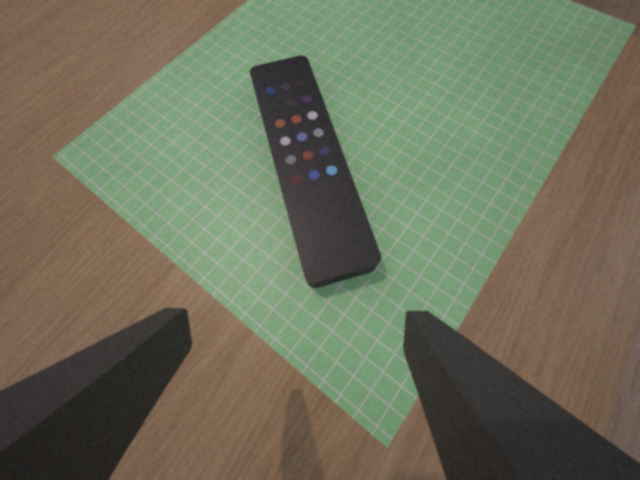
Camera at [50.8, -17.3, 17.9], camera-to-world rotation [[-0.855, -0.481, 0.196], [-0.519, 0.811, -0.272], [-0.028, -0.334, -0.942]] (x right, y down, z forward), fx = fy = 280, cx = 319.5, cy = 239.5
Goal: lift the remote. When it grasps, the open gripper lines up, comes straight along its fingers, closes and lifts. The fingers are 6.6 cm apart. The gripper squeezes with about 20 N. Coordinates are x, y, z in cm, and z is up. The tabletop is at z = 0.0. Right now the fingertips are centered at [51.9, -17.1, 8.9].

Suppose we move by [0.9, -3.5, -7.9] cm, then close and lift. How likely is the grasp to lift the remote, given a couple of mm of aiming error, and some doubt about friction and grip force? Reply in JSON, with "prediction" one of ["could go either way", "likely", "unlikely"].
{"prediction": "could go either way"}

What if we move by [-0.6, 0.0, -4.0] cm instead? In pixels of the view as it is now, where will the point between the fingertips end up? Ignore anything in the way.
[316, 339]

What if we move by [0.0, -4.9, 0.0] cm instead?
[371, 203]

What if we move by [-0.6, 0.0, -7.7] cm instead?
[320, 339]

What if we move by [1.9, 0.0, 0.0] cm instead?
[246, 297]
